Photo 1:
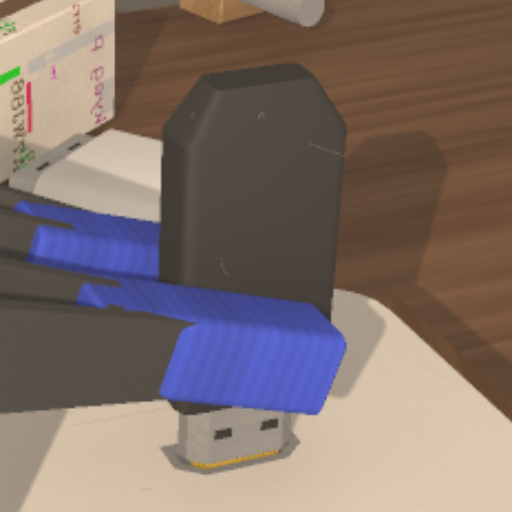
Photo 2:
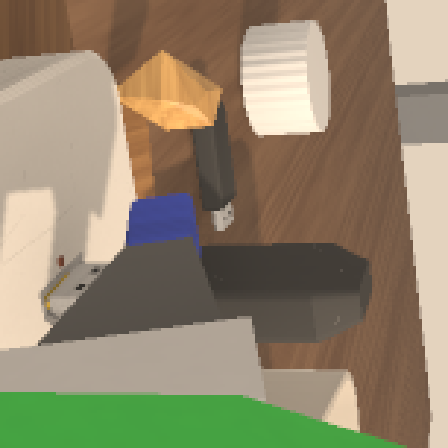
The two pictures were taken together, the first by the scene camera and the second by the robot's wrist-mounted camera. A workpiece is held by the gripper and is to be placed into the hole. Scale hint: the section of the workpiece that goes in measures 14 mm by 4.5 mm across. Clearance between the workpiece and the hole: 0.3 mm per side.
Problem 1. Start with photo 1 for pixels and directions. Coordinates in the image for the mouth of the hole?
(234, 450)

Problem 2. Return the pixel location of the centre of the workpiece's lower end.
(236, 448)

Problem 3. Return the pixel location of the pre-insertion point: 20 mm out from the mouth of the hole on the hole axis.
(241, 309)

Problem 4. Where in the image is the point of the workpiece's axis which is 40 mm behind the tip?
(253, 151)

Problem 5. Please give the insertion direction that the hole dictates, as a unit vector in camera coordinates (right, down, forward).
[0.01, 0.88, 0.47]

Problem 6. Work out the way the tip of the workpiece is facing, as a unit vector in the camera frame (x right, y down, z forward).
[0.01, 0.88, 0.47]

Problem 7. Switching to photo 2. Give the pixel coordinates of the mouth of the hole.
(65, 291)

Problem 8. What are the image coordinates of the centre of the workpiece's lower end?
(67, 291)

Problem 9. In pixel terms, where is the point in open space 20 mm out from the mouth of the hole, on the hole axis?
(178, 291)

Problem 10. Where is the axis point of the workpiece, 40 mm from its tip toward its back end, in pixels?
(305, 290)

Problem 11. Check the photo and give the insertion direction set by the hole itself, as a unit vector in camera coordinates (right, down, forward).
[-0.93, 0.07, 0.36]

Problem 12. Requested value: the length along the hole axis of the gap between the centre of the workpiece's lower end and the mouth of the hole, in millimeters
0.2 mm

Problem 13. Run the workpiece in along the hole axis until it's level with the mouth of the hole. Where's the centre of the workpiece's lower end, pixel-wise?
(66, 291)

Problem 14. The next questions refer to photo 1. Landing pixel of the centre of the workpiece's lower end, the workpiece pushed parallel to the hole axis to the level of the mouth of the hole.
(236, 450)

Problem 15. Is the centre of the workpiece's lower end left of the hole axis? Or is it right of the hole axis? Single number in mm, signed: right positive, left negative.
0.3

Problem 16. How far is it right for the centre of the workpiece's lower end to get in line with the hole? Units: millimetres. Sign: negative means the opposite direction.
-0.3

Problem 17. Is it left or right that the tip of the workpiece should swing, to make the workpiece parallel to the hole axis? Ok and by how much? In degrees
0°
